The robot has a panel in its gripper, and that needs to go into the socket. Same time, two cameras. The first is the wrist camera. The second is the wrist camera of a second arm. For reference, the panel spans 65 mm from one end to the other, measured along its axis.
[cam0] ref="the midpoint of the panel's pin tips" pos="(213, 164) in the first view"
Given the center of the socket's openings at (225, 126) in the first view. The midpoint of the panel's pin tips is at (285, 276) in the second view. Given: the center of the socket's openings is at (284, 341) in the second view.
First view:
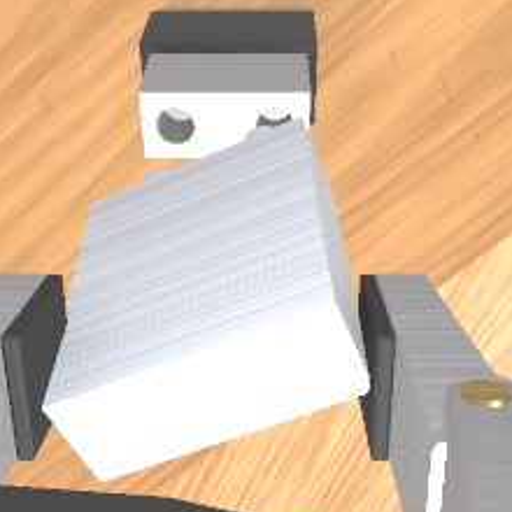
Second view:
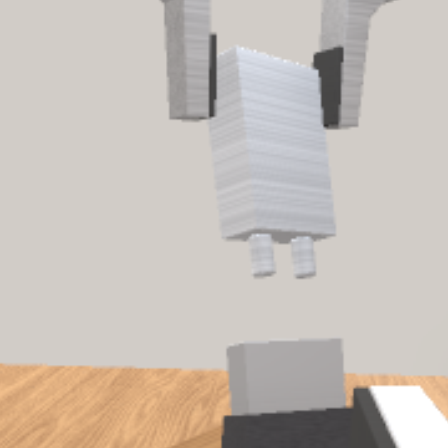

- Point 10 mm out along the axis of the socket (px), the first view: (222, 147)

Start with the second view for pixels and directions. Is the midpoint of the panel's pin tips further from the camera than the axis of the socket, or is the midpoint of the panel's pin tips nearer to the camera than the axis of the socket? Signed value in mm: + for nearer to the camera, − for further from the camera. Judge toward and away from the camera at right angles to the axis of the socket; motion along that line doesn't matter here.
+0.8

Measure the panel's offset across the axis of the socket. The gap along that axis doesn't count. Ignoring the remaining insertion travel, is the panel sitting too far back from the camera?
No.

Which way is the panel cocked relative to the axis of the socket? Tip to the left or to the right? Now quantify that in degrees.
3° right

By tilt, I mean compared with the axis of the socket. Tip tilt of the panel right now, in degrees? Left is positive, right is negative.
-3°
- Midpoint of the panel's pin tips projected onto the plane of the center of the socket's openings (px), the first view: (218, 119)

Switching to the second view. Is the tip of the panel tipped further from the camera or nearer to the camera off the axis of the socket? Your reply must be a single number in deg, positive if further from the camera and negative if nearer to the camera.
+1

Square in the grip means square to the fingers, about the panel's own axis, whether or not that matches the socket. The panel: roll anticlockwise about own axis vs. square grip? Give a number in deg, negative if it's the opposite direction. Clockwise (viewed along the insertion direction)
+23
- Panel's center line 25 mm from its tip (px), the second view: (276, 196)

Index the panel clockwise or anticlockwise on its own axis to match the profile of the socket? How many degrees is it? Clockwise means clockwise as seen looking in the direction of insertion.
23° clockwise
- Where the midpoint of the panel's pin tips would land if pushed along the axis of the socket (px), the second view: (289, 340)
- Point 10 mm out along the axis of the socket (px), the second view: (281, 310)
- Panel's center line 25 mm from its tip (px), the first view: (211, 233)
